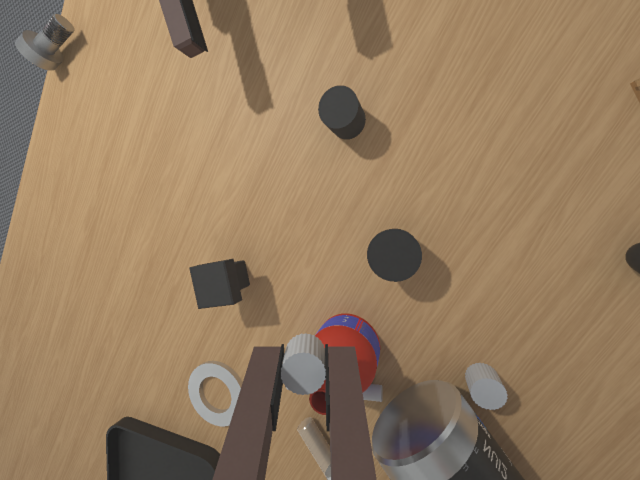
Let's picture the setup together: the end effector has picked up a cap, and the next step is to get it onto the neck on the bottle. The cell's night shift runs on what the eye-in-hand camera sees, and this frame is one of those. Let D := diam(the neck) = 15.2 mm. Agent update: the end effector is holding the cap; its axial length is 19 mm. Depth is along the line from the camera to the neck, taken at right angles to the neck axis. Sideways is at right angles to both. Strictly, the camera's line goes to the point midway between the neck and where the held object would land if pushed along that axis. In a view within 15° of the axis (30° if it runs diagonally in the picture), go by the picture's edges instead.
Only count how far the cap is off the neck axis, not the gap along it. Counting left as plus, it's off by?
20.2 mm
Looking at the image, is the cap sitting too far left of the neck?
Yes
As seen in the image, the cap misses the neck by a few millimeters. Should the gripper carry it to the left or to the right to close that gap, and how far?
To the right, 20.2 mm
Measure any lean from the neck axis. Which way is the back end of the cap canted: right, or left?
It's canted right.
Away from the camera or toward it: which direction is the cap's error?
Toward the camera.
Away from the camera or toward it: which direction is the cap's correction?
Away from the camera.
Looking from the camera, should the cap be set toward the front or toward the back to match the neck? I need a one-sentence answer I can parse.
It should be set toward the back.
